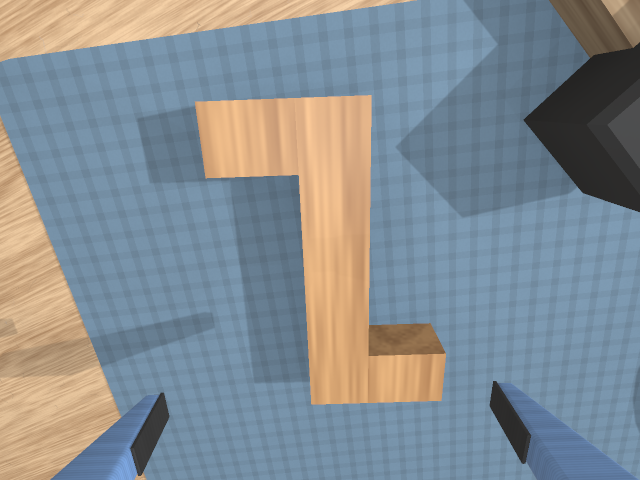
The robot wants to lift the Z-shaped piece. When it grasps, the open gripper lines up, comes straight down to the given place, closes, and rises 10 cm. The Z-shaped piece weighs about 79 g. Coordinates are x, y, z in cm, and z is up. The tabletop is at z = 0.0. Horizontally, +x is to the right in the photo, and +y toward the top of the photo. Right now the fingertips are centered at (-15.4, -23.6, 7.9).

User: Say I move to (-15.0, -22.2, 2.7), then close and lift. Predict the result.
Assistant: The fingers miss it, and close on air.

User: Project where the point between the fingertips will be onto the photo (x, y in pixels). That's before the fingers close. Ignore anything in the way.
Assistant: (337, 272)
